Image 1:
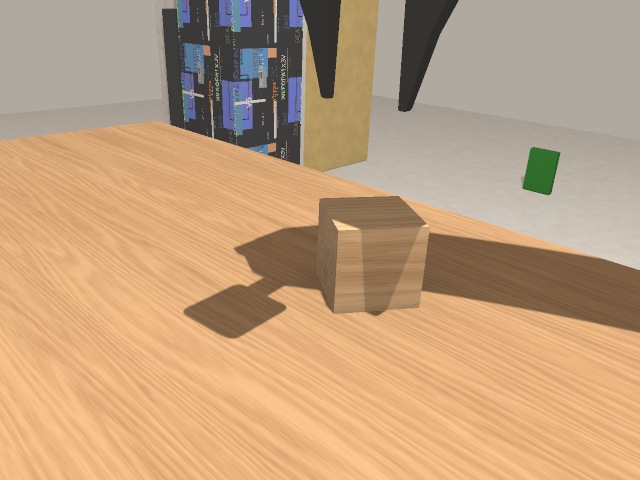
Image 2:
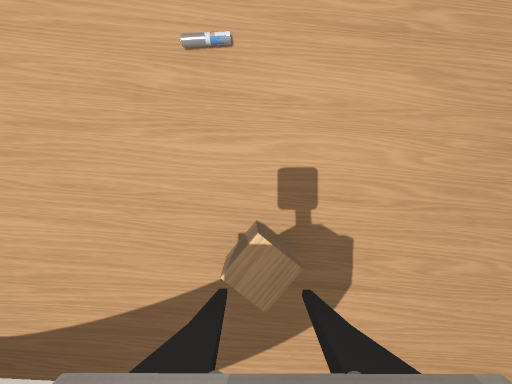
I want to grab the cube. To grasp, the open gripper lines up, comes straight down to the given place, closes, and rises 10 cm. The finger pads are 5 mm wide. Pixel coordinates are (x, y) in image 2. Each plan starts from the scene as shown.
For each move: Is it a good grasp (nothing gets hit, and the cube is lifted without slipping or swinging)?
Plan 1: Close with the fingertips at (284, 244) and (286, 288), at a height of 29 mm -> No.
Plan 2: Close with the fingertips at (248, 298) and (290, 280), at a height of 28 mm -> No.
